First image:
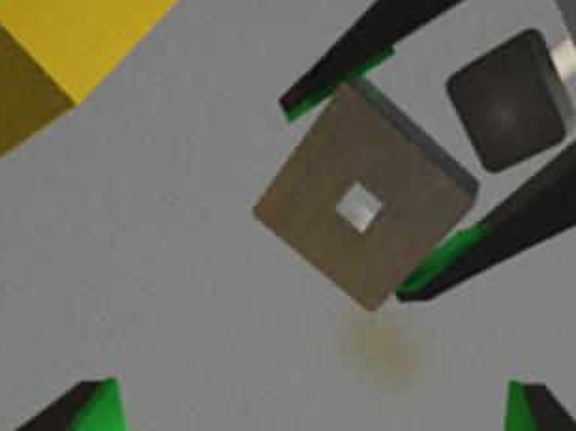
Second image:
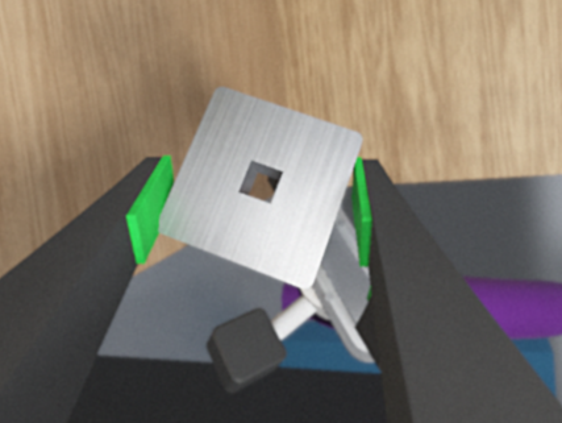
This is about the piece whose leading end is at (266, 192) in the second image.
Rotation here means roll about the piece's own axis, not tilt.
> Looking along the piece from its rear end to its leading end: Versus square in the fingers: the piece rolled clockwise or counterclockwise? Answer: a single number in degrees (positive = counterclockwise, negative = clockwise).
-19
